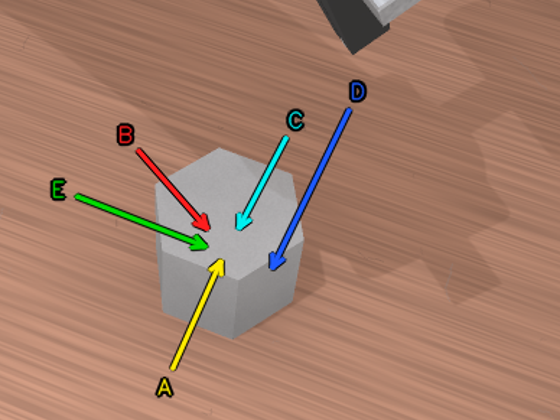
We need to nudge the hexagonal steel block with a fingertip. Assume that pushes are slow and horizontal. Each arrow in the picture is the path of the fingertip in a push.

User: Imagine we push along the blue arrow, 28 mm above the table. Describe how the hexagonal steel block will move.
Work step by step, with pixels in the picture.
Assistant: The push goes from (349, 110) to (272, 267).
In the picture, it goes mostly down.
The center of mass is at (225, 244). Projected to the push's height, it's at (227, 225).
The push's line passes right of the center of mass.
Pushing down, right of the center of mass, turns it clockwise.
Answer: It slides, and turns clockwise by about 55° (seen from above).
